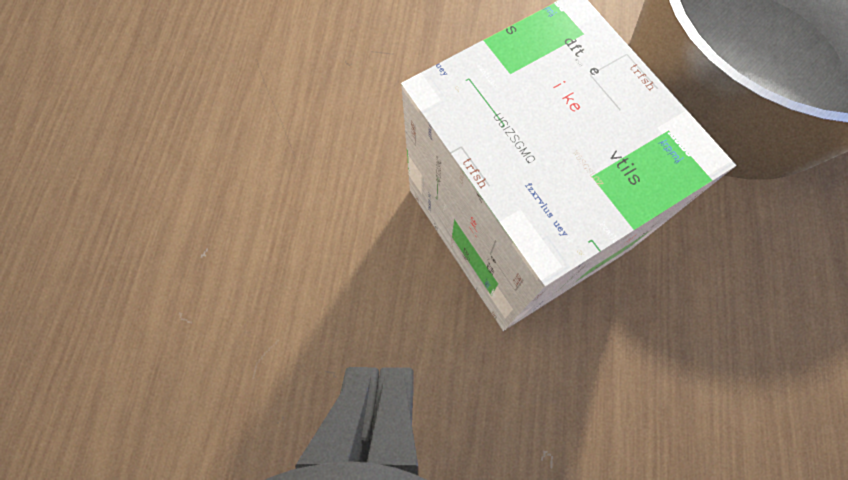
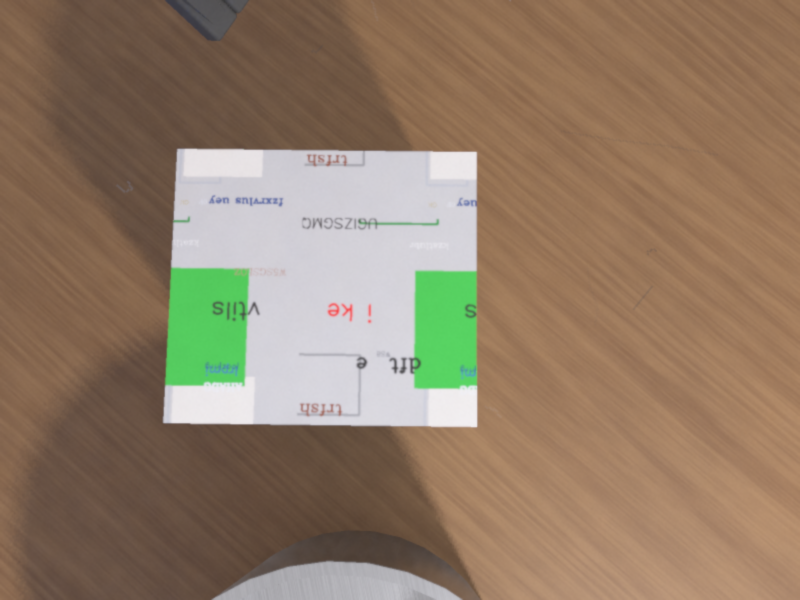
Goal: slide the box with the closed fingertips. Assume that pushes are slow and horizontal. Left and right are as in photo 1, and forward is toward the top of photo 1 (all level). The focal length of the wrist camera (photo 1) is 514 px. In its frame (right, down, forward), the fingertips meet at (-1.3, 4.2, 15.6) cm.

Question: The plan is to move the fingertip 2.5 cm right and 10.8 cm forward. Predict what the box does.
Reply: It slides, and turns clockwise by about 35° (seen from above).

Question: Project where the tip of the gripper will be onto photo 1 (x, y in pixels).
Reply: (454, 76)

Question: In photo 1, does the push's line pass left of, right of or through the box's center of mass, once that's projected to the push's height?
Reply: Left of it
